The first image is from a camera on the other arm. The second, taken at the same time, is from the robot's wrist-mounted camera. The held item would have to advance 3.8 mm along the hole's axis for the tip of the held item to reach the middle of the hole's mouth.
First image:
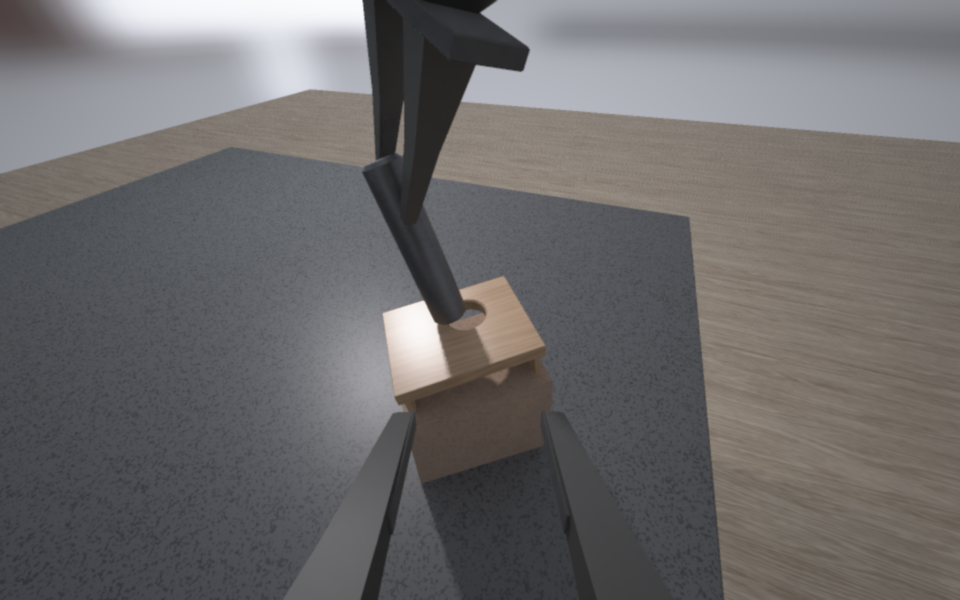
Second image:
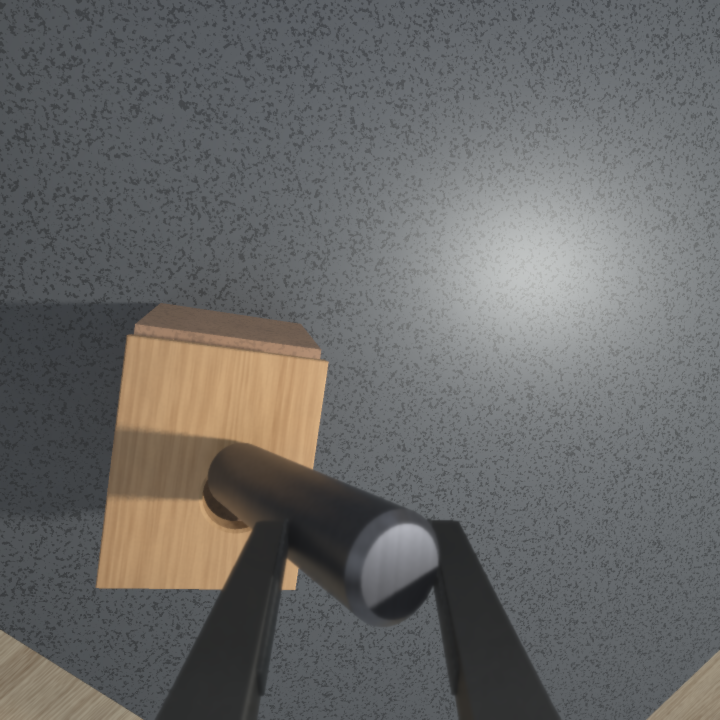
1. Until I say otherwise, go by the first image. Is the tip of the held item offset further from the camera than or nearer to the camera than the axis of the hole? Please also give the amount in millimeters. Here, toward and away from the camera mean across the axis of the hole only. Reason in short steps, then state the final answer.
The first image: tip at (451, 316), hole at (466, 314)
The second image: tip at (237, 473), hole at (239, 496)
Let g be the gap along the axis, d the offset away from the first image's camera, and s the offset to the right in the first image
s ≈ -8.6 mm
In the first image it looks 0.9 mm out along the axis: 0.72 g + 0.7 d + 0.02 s = 0.9
In the second image it looks 0.0 mm across the axis (right is positive): 0.96 d - 0.28 s = 0.0
Solving: g = 3.9 mm, d = -2.5 mm
Answer: nearer, 2.5 mm
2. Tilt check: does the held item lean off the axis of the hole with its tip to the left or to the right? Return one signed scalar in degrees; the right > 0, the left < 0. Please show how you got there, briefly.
Tip at (451, 316)
50 mm back along its center line: (415, 236)
If it were straight, that would be at (430, 242)
The difference has a component of 14.7 px to the left
At about 2.06 px/mm, that's 14.7 / 2.06 = 7.1 mm
Its rear end leans asin(7.1 / 50) = 8° that way, so its tip points to the right
Answer: 8
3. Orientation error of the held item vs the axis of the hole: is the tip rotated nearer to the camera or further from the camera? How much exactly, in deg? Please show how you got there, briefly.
If it were straight, the held item would be seen about 46° from end-on
It's seen about 62° from end-on
Its rear end leans 62 - 46 = 16° further from the camera, so its tip points nearer to the camera
Answer: nearer, 16 deg
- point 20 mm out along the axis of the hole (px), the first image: (460, 288)
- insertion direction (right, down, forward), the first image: [0.14, 0.73, 0.67]
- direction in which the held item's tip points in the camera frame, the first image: [0.33, 0.83, 0.46]
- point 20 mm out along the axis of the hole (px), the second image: (240, 520)
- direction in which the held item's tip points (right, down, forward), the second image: [-0.52, 0.00, 0.85]
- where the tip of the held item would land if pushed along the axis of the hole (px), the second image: (237, 469)
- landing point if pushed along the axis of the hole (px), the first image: (452, 320)
